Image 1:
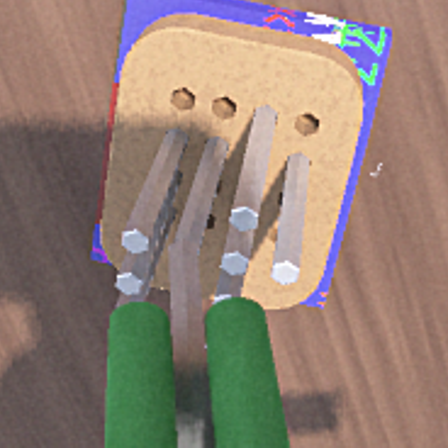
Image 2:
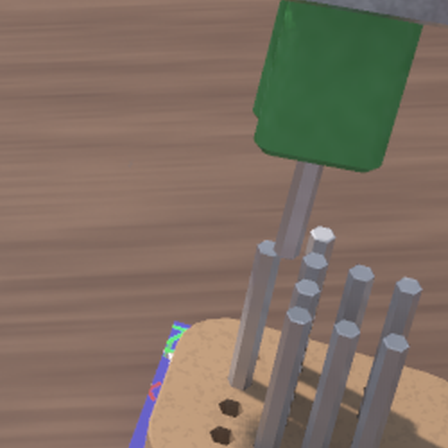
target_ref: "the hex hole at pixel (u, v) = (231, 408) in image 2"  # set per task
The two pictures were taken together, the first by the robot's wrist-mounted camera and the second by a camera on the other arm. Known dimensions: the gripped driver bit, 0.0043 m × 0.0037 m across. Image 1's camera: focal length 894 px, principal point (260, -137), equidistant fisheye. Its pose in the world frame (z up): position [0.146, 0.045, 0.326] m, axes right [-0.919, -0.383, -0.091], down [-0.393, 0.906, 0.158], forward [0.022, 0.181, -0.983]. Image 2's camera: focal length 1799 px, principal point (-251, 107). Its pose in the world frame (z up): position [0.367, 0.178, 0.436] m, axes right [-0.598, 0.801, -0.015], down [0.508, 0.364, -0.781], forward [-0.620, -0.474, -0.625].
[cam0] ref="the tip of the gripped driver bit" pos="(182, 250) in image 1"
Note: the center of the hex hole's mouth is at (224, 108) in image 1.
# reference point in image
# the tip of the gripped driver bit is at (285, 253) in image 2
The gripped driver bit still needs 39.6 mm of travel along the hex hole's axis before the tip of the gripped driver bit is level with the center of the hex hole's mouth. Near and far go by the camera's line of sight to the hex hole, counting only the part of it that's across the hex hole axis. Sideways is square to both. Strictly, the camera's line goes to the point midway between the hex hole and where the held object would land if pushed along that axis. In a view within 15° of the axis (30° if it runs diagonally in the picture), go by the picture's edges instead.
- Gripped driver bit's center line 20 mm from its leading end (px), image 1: (189, 351)
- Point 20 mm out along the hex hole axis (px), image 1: (207, 162)
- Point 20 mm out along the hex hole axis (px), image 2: (248, 330)
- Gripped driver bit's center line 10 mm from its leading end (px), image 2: (299, 203)
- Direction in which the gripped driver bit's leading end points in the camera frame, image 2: [-0.09, 0.88, 0.47]
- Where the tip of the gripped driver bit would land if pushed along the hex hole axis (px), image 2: (248, 412)
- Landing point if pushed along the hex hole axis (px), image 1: (221, 124)
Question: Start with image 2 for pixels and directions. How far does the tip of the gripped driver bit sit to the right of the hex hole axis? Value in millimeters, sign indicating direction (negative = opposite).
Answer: 3.1
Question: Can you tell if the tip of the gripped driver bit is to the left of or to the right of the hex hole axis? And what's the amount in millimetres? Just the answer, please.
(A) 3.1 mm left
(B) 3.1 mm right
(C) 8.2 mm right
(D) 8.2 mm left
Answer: B
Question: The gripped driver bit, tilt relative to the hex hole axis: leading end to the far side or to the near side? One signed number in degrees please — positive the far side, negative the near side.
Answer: -12
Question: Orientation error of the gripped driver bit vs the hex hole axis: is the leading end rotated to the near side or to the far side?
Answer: Near side
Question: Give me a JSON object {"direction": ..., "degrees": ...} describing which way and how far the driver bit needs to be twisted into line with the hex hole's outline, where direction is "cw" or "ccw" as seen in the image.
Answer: {"direction": "cw", "degrees": 11}
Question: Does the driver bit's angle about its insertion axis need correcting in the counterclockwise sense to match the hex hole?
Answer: No.
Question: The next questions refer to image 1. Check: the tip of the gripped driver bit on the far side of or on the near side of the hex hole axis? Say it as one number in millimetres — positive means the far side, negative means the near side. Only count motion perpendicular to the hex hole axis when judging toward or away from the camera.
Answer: 3.1
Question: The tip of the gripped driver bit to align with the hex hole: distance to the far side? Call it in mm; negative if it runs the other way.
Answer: -3.1
